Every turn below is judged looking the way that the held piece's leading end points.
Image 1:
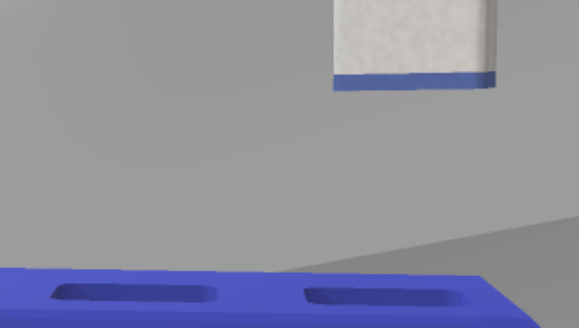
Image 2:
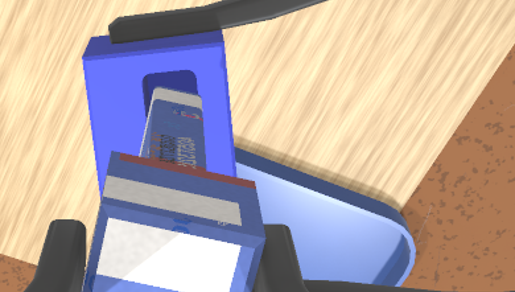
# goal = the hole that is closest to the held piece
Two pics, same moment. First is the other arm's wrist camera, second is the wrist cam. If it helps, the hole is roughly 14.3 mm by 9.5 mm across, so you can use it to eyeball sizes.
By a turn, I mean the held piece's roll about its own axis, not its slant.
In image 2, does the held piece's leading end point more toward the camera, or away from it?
Away
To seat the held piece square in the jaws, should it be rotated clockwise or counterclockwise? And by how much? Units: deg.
Counterclockwise, 11°
